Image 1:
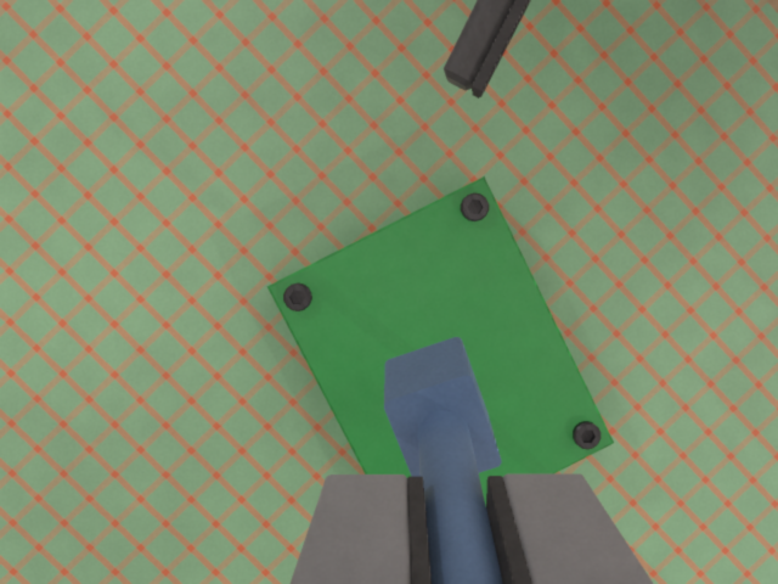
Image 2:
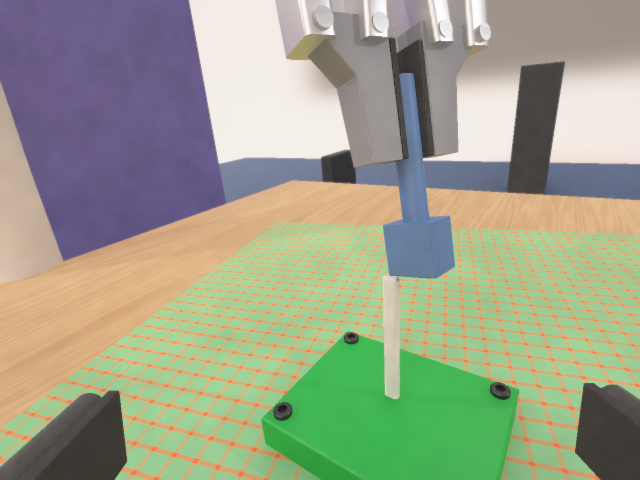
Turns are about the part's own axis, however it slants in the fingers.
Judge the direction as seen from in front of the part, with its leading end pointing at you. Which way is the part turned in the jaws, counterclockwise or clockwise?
Clockwise
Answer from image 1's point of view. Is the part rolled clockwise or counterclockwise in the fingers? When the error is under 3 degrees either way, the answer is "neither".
Counterclockwise
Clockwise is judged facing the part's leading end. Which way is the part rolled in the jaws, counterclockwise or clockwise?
Clockwise
